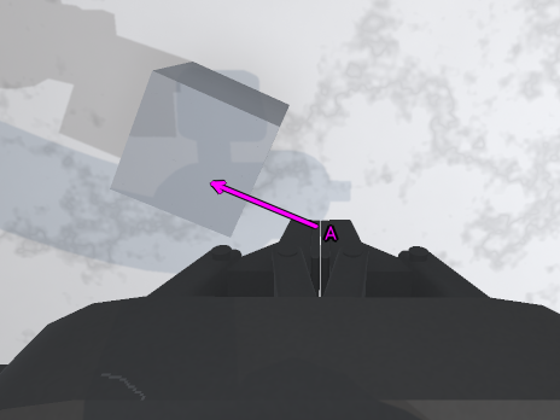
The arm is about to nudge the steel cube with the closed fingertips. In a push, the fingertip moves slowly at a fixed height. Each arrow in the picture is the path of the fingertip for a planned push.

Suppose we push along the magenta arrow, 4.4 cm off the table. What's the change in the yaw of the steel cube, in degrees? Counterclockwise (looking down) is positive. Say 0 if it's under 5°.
-33
